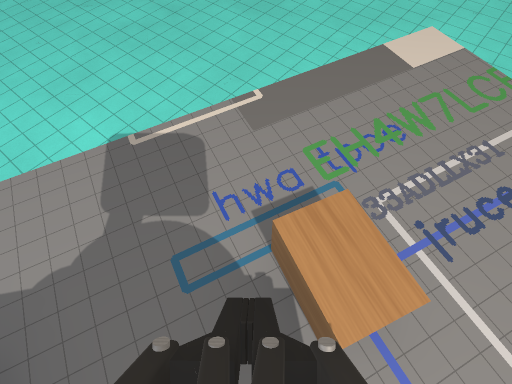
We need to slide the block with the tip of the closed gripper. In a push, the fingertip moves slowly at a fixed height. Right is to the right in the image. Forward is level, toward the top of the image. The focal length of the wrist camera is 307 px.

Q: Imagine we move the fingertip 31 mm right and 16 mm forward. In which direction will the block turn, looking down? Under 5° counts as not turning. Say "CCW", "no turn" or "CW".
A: no turn

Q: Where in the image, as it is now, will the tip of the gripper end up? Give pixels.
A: (325, 274)

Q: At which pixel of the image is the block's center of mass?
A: (337, 270)

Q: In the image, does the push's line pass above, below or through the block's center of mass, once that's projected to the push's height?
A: Through it

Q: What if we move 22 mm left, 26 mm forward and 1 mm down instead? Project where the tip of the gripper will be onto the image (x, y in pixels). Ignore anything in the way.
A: (198, 253)

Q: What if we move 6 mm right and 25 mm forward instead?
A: (265, 253)
